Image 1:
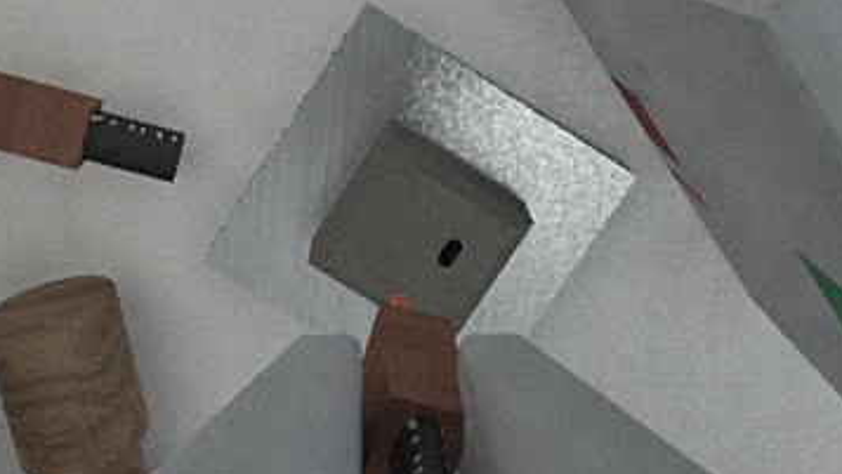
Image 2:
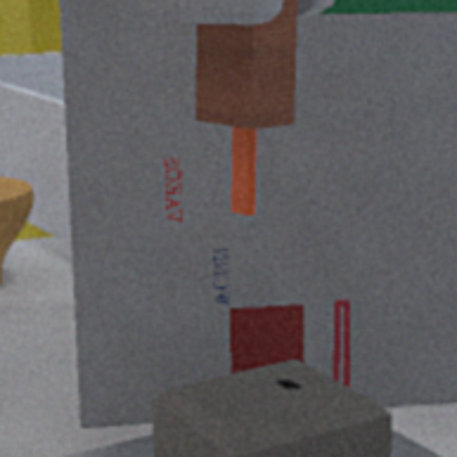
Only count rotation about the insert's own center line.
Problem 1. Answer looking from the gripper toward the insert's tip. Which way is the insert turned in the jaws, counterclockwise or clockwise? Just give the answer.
Clockwise
